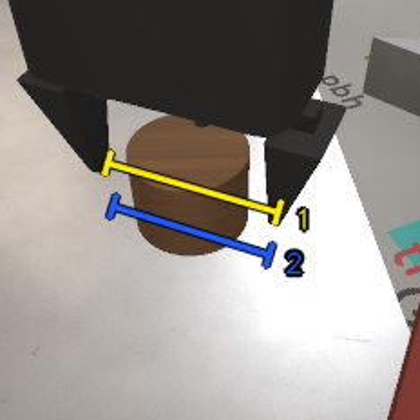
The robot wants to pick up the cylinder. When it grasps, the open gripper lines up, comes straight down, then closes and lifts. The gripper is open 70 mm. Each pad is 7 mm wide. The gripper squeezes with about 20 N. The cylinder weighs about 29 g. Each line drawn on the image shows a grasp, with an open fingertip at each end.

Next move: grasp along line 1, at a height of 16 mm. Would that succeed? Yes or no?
Yes
